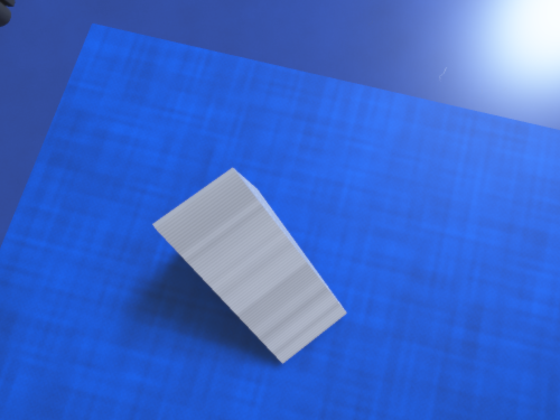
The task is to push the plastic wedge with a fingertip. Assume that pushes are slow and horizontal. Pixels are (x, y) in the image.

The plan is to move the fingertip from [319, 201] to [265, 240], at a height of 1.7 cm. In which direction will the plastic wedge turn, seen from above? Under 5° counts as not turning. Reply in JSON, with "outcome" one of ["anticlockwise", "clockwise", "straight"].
{"outcome": "straight"}
